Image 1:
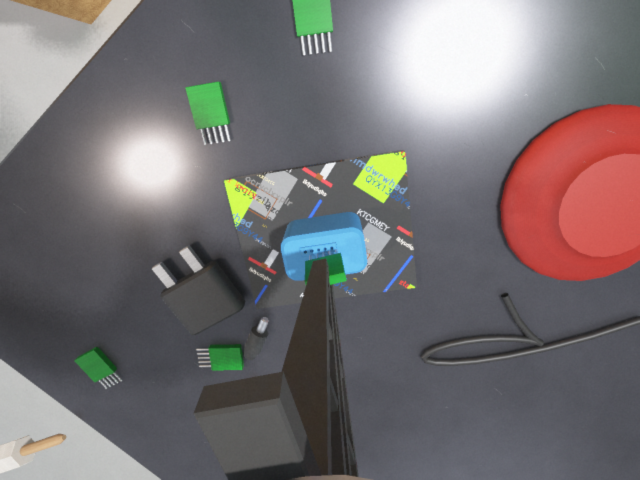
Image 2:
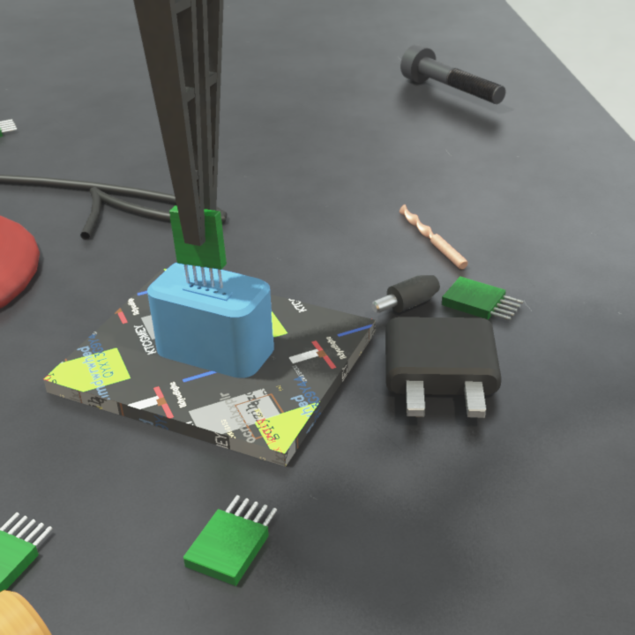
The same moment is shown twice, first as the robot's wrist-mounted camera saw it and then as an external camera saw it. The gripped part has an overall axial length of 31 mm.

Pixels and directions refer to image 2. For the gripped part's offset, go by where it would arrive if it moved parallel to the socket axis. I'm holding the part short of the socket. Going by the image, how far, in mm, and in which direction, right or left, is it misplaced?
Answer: 1 mm, left
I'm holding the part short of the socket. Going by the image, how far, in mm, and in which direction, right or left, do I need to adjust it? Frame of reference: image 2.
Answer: 1 mm, right
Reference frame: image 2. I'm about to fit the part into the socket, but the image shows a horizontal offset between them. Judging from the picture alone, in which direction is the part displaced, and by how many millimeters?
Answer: Left, 1 mm.
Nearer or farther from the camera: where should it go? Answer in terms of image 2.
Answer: nearer
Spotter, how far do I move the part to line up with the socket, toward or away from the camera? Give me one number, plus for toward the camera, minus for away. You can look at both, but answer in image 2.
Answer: +3 mm
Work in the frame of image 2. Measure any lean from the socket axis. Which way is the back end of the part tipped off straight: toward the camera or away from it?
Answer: The back end is tipped away from the camera.
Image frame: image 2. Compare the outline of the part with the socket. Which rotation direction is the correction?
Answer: Clockwise
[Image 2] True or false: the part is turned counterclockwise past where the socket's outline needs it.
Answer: True
